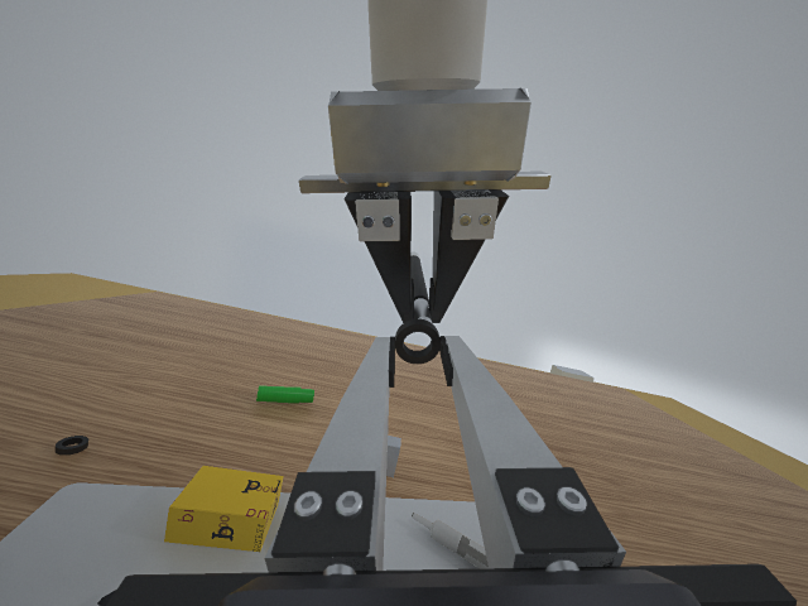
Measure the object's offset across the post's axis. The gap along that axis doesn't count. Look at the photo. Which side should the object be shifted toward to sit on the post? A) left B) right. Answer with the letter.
B
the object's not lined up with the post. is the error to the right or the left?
to the left
